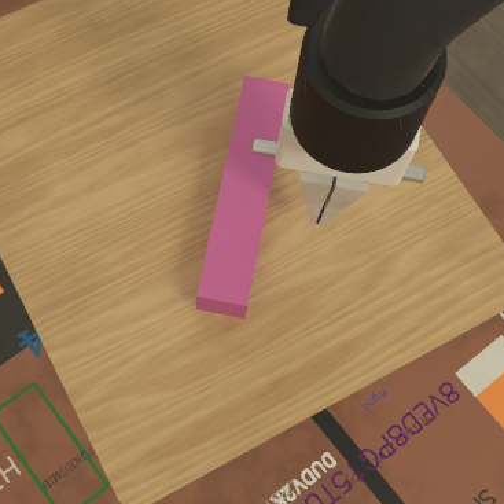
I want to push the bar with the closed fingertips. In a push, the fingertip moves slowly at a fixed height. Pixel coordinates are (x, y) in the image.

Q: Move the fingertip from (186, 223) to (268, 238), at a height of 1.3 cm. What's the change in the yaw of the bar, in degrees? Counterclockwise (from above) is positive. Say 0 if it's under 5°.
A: 28
